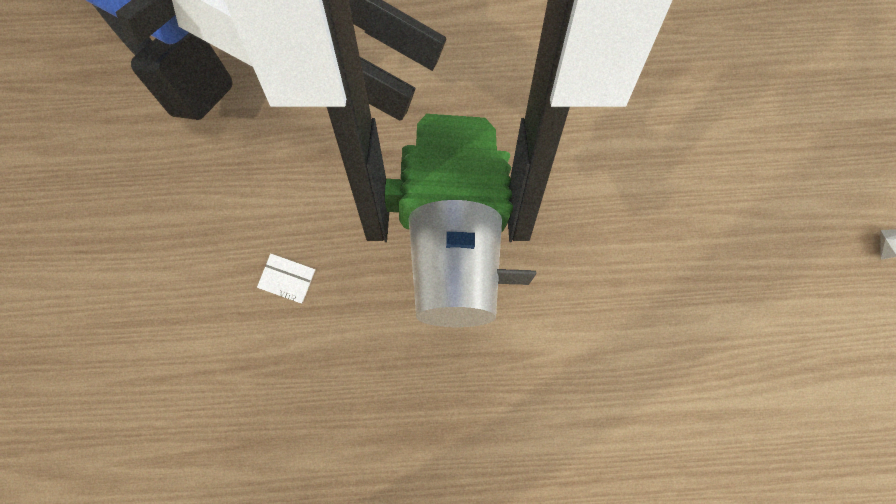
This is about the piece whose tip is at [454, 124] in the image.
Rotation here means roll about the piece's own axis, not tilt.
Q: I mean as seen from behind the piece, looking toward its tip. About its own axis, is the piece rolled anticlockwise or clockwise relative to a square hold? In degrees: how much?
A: 5.6 degrees clockwise

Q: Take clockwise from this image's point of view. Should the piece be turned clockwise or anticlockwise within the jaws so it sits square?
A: anticlockwise
